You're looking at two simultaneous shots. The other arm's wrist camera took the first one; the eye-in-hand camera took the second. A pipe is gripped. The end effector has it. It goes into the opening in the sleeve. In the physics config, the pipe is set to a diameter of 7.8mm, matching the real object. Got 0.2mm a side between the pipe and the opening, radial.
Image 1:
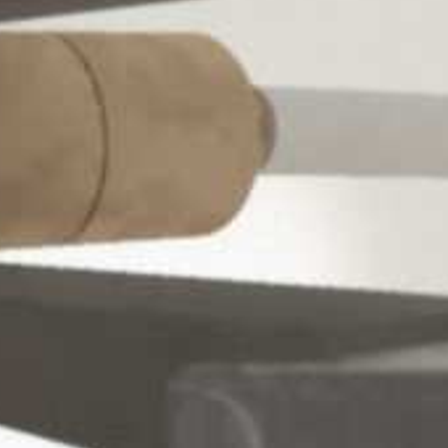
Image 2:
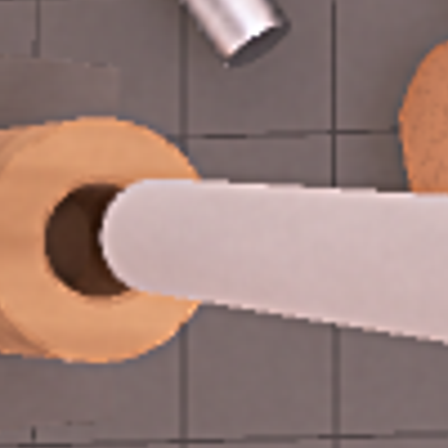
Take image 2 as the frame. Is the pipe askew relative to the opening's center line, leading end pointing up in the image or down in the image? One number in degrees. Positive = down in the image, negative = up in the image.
-3

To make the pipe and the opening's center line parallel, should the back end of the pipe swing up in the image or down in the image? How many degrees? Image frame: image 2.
3° up

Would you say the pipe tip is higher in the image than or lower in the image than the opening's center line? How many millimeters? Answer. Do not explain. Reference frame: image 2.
0.3 mm higher

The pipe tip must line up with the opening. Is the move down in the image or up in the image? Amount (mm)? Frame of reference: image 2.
0.3 mm down
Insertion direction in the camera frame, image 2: [-0.54, 0.02, 0.84]
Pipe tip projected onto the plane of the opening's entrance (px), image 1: [182, 131]

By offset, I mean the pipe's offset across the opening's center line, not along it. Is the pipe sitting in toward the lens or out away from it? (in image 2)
out

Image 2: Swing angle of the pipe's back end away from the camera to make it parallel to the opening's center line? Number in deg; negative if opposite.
0
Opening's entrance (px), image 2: [103, 240]
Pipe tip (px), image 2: [156, 235]
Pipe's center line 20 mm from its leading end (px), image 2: [275, 249]
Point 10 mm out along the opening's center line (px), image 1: [286, 132]
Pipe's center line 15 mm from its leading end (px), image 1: [376, 134]
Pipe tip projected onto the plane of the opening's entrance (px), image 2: [122, 236]
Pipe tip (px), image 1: [244, 129]
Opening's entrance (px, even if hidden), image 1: [193, 135]
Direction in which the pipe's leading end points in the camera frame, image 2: [-0.53, -0.02, 0.85]
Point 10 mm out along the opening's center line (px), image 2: [156, 239]
